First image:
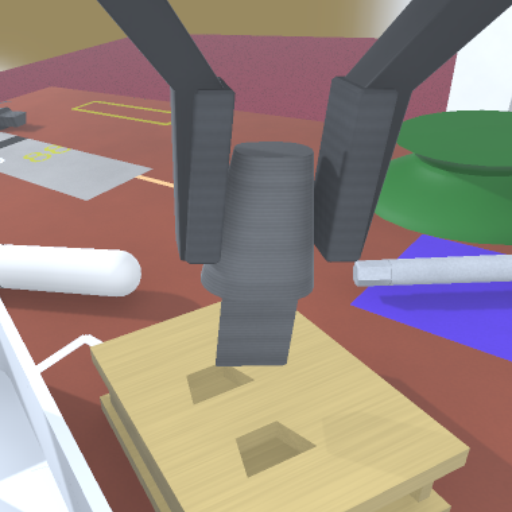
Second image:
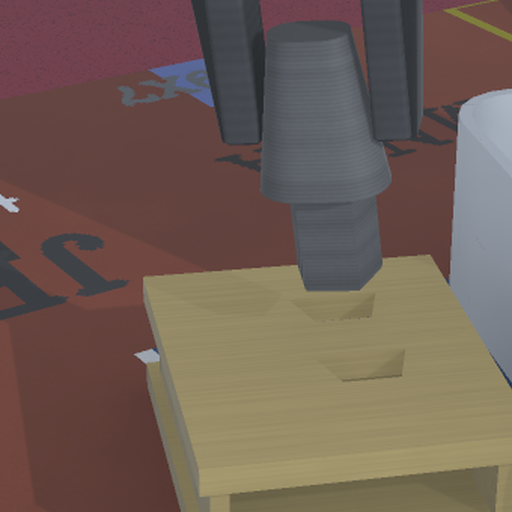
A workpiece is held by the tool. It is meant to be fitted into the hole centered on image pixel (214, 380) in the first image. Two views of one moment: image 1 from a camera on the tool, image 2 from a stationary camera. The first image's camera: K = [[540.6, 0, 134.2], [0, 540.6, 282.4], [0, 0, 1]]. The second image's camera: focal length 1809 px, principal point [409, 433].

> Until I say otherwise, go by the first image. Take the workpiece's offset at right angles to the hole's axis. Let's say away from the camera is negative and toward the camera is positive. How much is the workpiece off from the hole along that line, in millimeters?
+5 mm
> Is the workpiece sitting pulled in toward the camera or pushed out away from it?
Pulled in toward the camera, 5 mm.
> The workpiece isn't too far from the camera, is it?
No, it isn't.
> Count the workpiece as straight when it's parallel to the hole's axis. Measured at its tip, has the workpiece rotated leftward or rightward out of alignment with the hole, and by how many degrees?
Leftward, 6.1°
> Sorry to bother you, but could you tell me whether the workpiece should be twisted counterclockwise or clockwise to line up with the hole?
Counterclockwise
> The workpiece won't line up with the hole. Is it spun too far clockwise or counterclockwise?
It's spun 21.2° too far clockwise.
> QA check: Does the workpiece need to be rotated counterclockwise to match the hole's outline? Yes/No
Yes
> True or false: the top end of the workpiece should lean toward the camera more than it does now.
True
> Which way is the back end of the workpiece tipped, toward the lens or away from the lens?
Away from the lens
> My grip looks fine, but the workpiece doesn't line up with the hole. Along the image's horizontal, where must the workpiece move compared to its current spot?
To the left of it.
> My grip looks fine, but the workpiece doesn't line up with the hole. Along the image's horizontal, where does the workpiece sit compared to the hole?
To the right of it.
